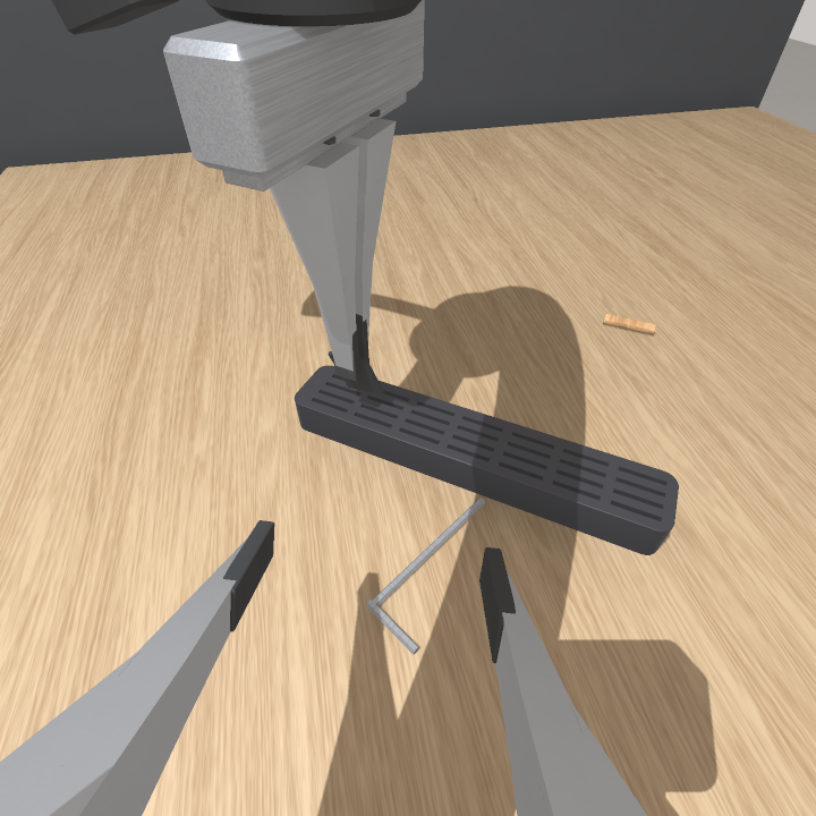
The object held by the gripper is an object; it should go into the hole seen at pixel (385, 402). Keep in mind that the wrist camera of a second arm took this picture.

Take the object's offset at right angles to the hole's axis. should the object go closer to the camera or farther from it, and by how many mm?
farther from the camera, 2 mm

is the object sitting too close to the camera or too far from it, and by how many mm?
too close to the camera, 2 mm

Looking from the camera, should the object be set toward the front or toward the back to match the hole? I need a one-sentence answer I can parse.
It should be set toward the back.

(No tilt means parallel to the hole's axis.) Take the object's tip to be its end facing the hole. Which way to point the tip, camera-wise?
Toward the camera.

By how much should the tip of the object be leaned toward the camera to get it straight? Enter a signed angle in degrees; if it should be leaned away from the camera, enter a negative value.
9°

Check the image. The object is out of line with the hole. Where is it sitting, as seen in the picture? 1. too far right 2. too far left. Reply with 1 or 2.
2

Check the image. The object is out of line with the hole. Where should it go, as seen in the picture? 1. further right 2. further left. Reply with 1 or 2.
1

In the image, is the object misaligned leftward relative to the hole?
Yes

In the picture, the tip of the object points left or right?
right

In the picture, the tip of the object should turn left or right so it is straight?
left
